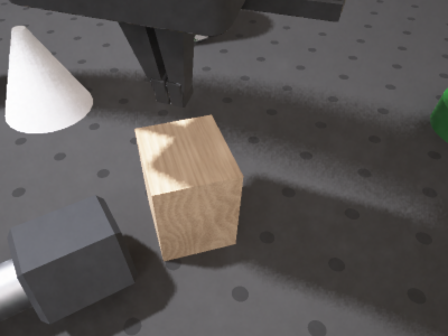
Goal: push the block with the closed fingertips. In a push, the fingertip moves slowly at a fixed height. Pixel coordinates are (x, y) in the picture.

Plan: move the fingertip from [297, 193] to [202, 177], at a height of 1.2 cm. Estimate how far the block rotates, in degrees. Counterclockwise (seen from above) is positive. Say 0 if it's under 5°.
39
